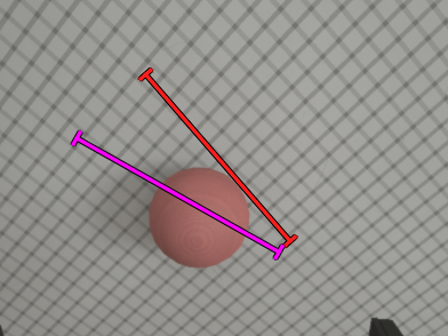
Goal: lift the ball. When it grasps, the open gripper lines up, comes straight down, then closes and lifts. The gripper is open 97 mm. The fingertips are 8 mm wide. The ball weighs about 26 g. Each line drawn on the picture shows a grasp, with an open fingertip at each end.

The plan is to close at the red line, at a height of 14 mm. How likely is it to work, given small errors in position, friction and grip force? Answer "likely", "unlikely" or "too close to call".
unlikely
